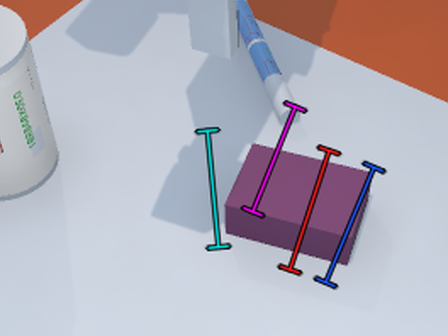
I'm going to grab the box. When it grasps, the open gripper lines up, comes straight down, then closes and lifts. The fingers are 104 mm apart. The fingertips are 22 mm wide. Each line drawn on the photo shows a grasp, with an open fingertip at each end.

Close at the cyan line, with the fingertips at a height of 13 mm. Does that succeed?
No.
